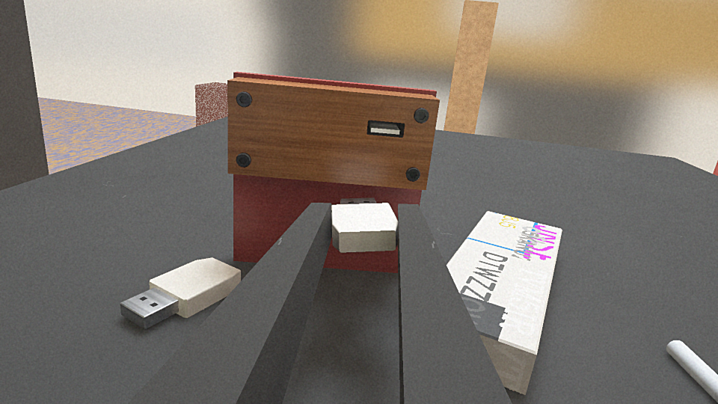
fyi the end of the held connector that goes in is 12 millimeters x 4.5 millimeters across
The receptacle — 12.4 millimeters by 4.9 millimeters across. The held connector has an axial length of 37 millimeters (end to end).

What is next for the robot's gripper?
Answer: Swing the held connector's tail end 4 deg left and 4 deg away from the camera, pivoting on its tip. Roll it 6 deg clockwise, as seen from its tail end. Move the held connector 14 mm right and 24 mm toward the camera. Then guide it straight in.
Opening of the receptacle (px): [385, 128]
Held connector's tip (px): [357, 204]
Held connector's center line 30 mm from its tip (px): [365, 232]
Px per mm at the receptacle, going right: 3.0
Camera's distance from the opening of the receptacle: 14.9 cm
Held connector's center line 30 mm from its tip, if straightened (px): [359, 240]
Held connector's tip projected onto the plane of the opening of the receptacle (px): [357, 203]
